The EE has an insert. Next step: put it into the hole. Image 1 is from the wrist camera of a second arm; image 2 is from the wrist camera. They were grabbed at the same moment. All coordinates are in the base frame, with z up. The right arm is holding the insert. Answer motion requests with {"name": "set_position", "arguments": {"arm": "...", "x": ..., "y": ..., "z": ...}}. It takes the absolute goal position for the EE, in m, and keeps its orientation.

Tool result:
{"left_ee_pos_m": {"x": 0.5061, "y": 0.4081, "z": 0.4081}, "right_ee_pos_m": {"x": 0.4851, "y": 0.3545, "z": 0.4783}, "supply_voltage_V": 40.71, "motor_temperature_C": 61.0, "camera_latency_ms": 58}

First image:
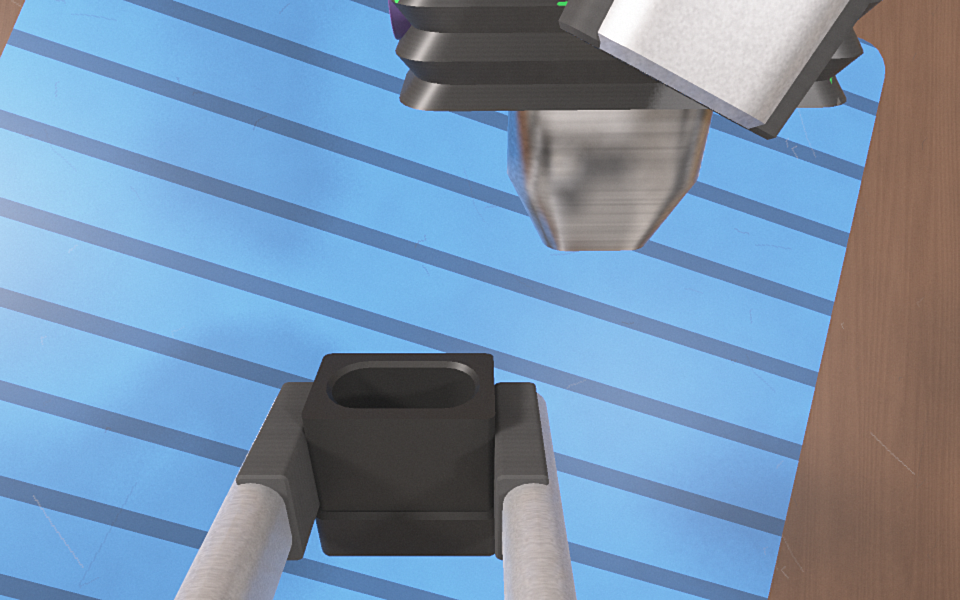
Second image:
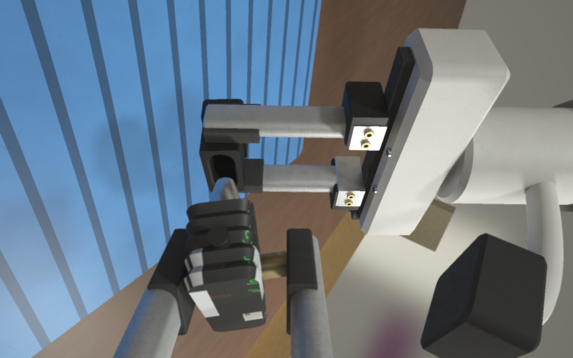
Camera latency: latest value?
58 ms
